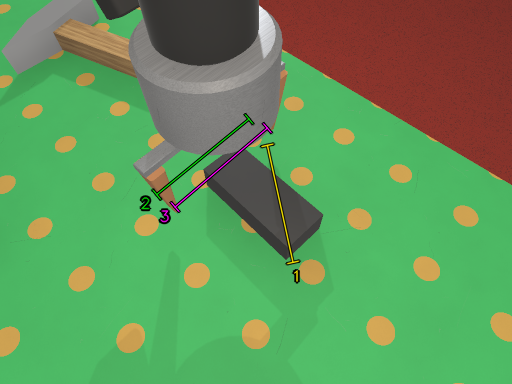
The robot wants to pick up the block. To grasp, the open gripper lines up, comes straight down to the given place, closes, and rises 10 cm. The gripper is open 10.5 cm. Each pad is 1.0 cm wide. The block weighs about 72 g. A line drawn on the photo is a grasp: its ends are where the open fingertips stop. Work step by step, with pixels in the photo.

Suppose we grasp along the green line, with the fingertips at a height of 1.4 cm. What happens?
Open fingertips: [156, 194] and [249, 119]
Way in: clear.
Between the pads: nothing. They close 1.0 cm to the side of it.
Answer: The fingers miss it, and close on air.
